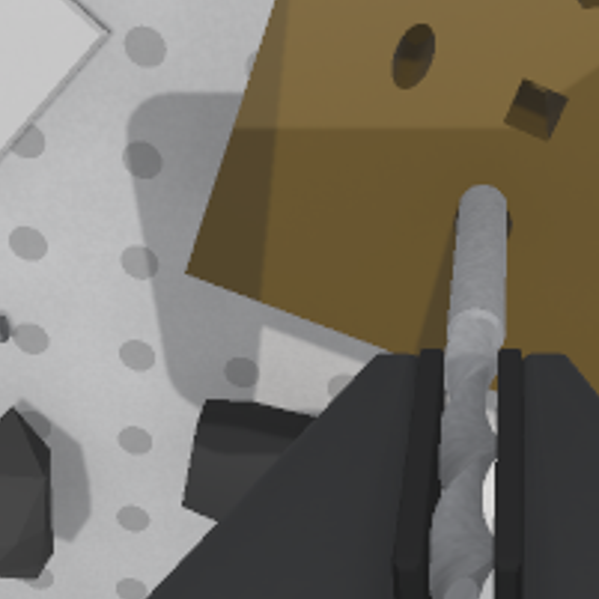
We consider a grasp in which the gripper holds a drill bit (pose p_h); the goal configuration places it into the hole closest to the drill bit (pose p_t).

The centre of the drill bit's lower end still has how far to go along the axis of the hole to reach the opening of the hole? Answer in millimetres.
1.5 mm
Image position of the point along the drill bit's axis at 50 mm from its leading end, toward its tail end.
[468, 467]
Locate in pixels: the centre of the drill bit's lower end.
[483, 205]
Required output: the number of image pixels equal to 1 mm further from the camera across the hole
8.3
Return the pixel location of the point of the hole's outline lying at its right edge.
[511, 226]
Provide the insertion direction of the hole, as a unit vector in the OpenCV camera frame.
[0.00, -0.55, 0.83]
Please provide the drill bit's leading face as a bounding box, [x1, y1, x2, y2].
[464, 187, 502, 223]
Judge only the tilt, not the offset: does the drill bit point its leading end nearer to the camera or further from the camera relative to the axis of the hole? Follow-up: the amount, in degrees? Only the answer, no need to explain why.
0°
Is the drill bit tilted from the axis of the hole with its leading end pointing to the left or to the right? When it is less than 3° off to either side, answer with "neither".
neither
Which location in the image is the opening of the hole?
[482, 224]
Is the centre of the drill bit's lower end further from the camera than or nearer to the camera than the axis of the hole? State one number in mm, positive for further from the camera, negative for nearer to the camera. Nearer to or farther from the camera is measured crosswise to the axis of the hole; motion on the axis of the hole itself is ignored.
-2.9
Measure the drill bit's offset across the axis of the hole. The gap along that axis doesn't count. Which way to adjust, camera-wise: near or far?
Far.
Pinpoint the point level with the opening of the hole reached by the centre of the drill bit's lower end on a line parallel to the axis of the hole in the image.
[483, 200]
